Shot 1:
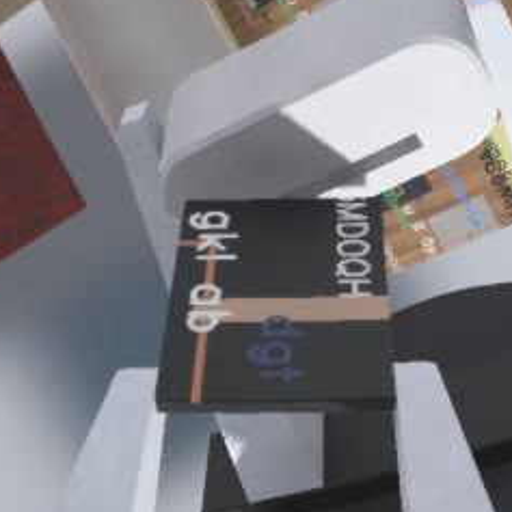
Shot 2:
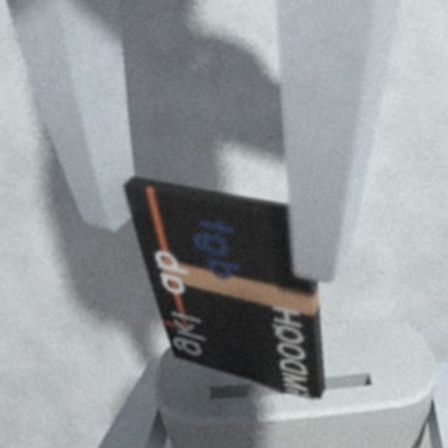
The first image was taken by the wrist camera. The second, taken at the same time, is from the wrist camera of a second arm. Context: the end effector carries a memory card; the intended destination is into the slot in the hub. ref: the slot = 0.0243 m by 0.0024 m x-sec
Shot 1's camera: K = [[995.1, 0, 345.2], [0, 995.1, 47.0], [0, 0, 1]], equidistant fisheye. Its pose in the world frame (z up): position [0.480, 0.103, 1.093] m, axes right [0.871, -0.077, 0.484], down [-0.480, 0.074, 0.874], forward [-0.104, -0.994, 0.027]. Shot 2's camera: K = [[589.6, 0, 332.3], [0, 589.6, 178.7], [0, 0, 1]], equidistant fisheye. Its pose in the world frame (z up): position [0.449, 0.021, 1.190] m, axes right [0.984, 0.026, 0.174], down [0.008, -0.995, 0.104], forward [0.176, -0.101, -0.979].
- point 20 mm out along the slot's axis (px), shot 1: [342, 291]
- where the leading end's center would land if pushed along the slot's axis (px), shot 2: [247, 382]
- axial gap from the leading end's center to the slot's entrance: 0.22 cm
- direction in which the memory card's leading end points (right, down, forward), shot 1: [-0.02, -0.51, 0.86]
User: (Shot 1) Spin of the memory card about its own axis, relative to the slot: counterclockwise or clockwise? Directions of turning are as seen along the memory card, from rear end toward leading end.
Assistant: clockwise
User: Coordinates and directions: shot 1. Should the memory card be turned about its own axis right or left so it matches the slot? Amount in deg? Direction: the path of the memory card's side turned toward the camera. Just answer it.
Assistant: 27 degrees left
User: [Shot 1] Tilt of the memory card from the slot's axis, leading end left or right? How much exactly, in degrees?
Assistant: 3 degrees right
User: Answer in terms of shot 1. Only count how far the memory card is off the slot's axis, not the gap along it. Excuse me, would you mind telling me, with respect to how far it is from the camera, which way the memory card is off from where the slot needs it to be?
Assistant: Too far from the camera
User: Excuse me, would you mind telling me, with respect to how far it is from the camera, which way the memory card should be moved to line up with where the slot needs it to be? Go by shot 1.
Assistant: Nearer the camera
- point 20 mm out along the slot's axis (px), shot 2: [285, 290]
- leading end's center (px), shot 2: [246, 373]
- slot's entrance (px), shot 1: [332, 180]
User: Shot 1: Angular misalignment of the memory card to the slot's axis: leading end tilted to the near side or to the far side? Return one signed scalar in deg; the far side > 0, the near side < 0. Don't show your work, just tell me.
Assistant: -1
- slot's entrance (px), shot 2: [290, 387]
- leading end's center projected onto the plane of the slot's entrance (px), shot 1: [282, 193]
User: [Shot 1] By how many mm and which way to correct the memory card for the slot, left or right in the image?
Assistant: 6.3 mm right
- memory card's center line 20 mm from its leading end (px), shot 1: [278, 321]
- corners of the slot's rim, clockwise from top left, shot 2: [209, 386], [369, 372], [372, 384], [209, 399]
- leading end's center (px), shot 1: [282, 204]
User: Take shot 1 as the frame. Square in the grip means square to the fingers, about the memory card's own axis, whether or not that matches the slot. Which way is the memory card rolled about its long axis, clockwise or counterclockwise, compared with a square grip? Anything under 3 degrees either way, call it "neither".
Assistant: neither
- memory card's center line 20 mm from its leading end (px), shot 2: [225, 274]
